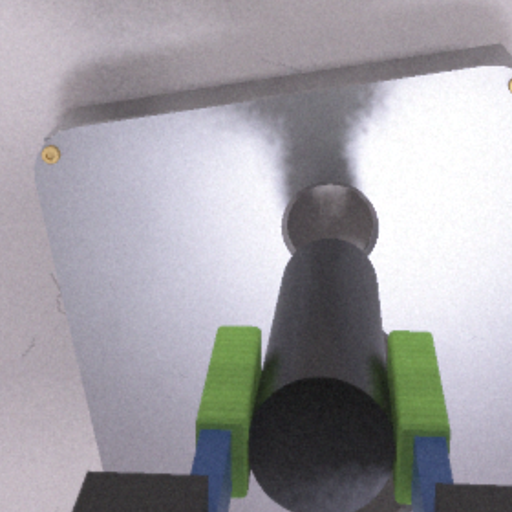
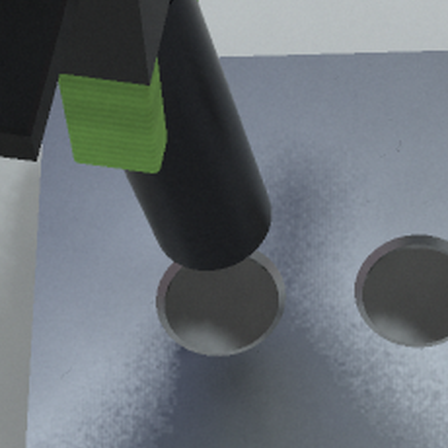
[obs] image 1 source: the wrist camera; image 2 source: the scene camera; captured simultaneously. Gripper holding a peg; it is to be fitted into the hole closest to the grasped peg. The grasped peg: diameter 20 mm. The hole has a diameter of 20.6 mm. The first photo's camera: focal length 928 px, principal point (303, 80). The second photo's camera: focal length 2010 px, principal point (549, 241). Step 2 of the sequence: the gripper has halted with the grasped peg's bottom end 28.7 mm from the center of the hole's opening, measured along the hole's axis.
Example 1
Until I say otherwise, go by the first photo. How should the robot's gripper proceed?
Tilt the peg's rear end 7.0° away from the camera, pivoting on its leading end. Shift the peg 1.0 mm toward the camera. Then slide it straight in.
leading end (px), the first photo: (329, 285)
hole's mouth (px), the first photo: (330, 227)
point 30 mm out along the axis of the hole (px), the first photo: (329, 283)
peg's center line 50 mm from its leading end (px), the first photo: (323, 391)
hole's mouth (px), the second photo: (221, 298)
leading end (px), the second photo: (213, 218)
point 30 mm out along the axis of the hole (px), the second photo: (206, 214)
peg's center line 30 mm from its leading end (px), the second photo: (173, 122)
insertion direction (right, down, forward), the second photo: [-0.06, 0.49, 0.87]
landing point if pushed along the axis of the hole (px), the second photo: (226, 298)
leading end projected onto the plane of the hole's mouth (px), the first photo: (330, 231)
